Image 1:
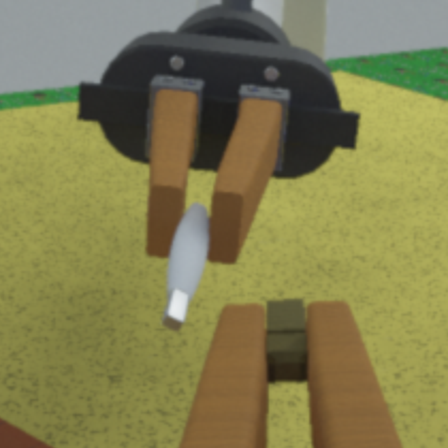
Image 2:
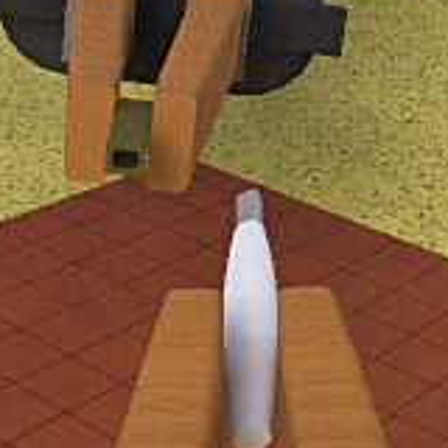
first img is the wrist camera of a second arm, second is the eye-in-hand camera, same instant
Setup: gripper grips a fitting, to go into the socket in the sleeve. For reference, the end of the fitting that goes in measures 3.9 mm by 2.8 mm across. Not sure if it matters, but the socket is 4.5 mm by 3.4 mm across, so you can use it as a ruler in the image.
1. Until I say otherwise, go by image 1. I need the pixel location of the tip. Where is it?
(172, 323)
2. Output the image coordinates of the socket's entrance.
(285, 313)
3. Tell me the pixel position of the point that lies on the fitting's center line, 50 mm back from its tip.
(192, 238)
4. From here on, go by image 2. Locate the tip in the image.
(248, 198)
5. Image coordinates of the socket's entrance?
(125, 159)
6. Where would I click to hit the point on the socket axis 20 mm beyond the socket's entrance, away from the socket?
(115, 208)
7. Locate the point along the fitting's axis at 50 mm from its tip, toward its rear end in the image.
(250, 346)
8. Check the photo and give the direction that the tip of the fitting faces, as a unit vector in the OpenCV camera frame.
[-0.03, -0.40, 0.92]
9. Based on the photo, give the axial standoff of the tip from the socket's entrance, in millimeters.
4 mm
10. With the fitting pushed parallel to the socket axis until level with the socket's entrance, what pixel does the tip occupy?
(248, 189)
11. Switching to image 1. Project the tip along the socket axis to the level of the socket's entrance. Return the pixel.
(170, 331)
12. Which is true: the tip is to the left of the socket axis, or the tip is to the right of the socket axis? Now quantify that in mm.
left, 21 mm
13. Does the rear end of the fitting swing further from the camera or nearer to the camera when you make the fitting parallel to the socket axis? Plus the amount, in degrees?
0 degrees
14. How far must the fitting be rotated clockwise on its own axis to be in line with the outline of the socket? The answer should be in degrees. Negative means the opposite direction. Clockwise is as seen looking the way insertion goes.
31
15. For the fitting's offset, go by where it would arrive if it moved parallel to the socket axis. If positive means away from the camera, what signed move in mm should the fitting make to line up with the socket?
-6 mm
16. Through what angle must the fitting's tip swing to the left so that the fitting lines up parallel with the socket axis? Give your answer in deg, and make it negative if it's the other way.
0
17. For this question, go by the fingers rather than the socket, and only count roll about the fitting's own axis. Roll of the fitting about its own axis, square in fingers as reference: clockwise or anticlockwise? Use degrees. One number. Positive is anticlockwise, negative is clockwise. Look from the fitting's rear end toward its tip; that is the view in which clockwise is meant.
23
